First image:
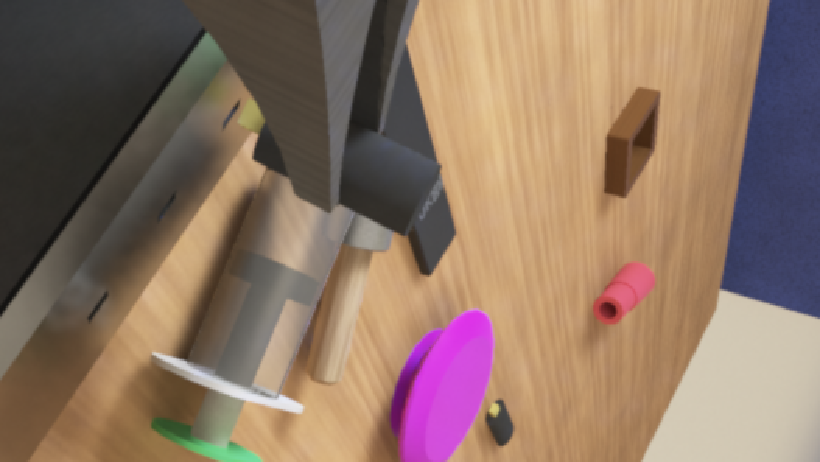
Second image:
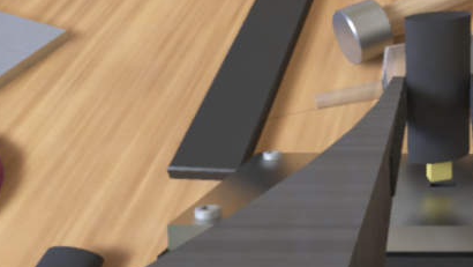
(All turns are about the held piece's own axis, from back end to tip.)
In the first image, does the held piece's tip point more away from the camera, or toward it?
away
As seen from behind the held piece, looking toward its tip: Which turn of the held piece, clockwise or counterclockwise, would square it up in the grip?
clockwise
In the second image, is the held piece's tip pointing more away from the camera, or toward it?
away
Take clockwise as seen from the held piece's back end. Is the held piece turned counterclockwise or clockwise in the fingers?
counterclockwise
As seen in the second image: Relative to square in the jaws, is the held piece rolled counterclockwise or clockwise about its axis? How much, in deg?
counterclockwise, 21 degrees
